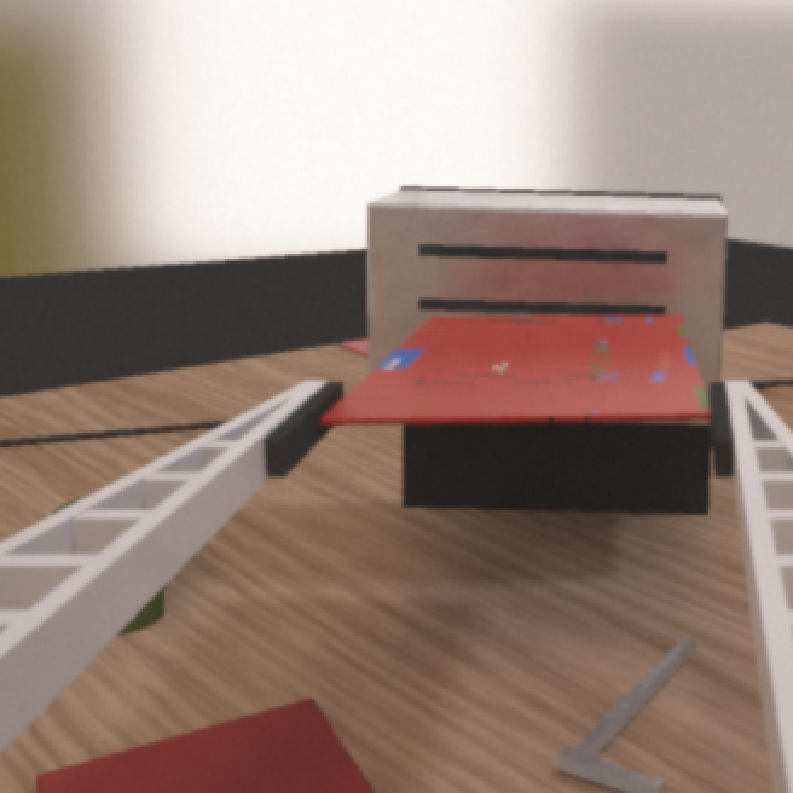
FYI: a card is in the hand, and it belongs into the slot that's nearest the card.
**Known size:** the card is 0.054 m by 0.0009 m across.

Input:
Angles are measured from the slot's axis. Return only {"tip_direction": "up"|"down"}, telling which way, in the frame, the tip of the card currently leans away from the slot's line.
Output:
{"tip_direction": "down"}
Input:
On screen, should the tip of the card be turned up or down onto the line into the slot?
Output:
up
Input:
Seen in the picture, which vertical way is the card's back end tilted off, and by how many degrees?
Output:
Up, 1.8°
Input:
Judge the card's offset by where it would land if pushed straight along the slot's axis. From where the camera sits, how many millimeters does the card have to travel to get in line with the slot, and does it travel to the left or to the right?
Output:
4.2 mm, to the left
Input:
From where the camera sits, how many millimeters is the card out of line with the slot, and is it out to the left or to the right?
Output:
4.2 mm, to the right
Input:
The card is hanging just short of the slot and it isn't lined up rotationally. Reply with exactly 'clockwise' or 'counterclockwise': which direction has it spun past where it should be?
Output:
counterclockwise
